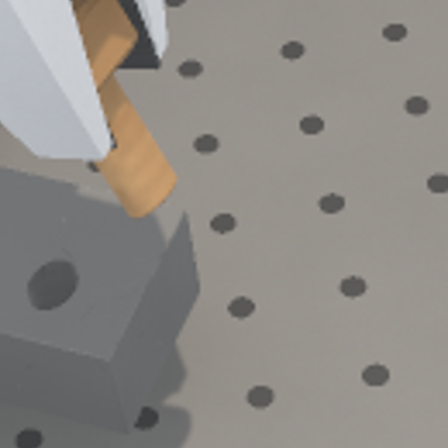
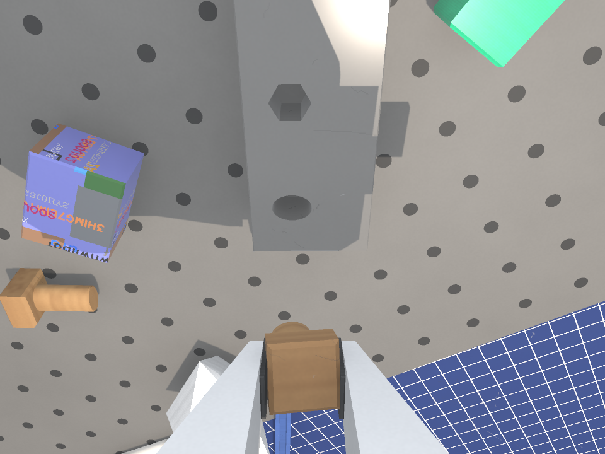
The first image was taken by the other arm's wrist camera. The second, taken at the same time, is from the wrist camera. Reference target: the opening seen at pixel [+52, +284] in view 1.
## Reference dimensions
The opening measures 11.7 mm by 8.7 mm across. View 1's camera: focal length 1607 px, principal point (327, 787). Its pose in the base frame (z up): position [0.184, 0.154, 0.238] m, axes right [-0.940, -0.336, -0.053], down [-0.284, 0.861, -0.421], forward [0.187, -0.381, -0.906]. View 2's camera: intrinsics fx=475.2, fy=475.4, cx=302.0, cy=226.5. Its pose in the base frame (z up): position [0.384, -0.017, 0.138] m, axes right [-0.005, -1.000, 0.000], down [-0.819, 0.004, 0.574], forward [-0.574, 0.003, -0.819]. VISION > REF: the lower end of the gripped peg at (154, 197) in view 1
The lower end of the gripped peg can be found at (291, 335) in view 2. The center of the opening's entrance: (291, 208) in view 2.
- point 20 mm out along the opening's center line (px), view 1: (27, 199)
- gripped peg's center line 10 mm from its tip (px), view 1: (119, 142)
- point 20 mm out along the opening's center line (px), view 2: (290, 249)
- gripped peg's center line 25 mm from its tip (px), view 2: (302, 370)
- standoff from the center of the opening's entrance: 27.5 mm
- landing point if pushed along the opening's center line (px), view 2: (292, 270)
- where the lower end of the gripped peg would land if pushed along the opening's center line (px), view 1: (178, 316)
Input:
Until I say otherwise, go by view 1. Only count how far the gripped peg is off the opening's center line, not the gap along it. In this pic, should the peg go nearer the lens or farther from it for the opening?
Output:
Farther
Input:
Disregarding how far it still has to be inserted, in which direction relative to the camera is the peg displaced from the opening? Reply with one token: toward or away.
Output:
toward
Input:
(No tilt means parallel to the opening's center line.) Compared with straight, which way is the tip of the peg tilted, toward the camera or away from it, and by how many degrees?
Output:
Toward the camera, 24°
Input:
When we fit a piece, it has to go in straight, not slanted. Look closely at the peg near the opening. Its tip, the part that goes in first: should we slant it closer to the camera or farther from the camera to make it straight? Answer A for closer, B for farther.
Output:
B
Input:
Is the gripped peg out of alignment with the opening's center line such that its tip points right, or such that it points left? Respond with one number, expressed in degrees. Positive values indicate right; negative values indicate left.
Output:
20
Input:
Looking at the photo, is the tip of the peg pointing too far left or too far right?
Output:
It's pointing too far right.
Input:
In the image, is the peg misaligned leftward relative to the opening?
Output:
No
